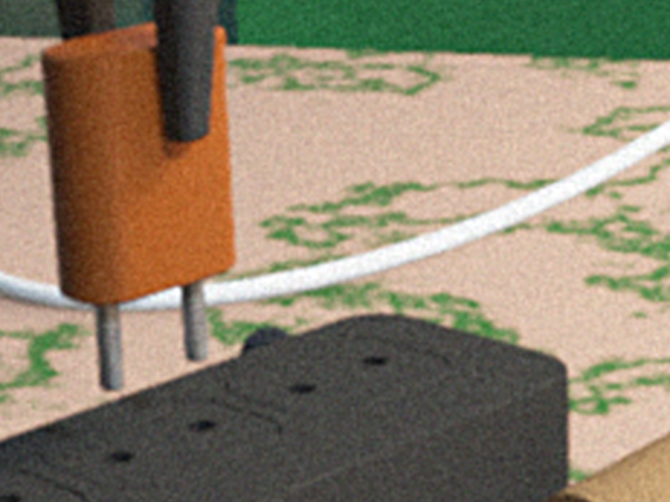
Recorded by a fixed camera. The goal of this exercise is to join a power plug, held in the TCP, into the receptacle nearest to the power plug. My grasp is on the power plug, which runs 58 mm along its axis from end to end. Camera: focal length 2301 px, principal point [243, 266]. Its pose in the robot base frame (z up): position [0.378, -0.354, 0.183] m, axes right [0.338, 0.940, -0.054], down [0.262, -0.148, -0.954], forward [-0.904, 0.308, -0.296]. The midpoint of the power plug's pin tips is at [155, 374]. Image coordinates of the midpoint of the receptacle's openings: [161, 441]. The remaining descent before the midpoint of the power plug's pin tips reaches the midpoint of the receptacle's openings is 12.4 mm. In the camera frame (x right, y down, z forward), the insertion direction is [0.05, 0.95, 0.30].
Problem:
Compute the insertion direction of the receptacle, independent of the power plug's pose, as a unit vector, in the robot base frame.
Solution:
[0.00, 0.00, -1.00]
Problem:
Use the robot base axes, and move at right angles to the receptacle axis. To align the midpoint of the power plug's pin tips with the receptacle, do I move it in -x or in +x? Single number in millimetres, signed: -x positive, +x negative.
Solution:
-0.3
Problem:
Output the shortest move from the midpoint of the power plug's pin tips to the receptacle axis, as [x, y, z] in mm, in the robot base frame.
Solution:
[0.3, 0.1, 0.0]
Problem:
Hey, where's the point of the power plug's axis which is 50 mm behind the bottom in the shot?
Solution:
[136, 89]
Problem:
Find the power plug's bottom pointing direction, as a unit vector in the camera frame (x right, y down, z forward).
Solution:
[0.05, 0.95, 0.29]
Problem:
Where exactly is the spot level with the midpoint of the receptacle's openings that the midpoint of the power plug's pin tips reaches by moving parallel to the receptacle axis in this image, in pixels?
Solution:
[159, 441]
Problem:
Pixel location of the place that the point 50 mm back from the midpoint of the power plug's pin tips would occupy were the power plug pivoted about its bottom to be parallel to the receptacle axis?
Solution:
[135, 89]
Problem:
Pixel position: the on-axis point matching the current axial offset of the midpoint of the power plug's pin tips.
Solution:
[156, 374]
